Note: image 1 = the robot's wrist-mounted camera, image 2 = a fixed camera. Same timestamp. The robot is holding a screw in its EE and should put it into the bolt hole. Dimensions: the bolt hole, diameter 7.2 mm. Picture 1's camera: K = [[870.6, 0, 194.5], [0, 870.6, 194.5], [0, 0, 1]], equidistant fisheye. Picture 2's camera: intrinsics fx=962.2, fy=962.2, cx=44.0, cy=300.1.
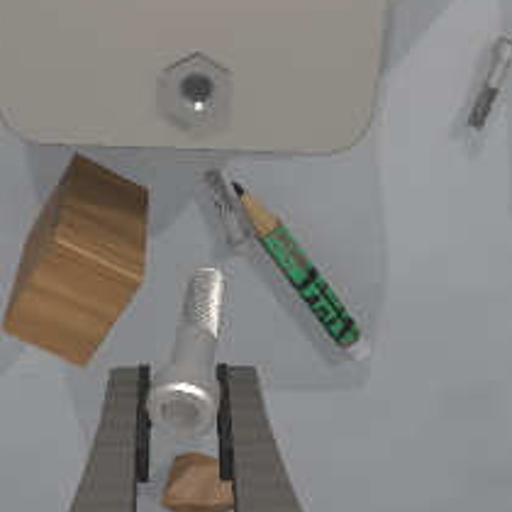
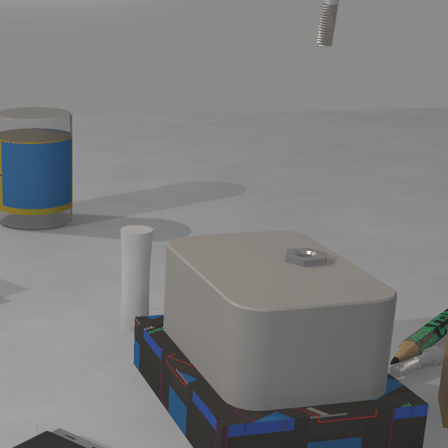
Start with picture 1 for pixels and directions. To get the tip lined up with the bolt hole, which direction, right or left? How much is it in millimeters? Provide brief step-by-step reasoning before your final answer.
Tip at (208, 282), bolt hole at (196, 91)
Gap along the axis ≈ 83.1 mm
Pushed straight in, it lands at (196, 91)
Its miss has a component of 0.2 px right
Scale that way ≈ 4.14 px/mm
Offset = 0.2 / 4.14 = 0.0 mm
Final answer: 0.0 mm
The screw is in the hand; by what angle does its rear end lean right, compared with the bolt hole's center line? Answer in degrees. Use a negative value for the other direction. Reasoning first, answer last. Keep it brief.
Tip at (208, 282)
30 mm back along its center line: (182, 407)
If it were straight, that would be at (215, 410)
The difference has a component of 33.1 px left
At about 7.8 px/mm, that's 33.1 / 7.8 = 4.2 mm
Its rear end leans asin(4.2 / 30) = 8° that way, so its tip points right
Final answer: -8
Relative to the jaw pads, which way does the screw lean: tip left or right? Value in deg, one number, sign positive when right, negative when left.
8
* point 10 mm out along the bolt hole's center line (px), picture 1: (197, 106)
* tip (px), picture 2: (324, 45)
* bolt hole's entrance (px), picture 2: (306, 253)
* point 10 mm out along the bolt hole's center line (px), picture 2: (308, 230)
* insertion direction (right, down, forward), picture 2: [0.01, 0.94, 0.34]
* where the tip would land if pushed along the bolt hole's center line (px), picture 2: (306, 253)
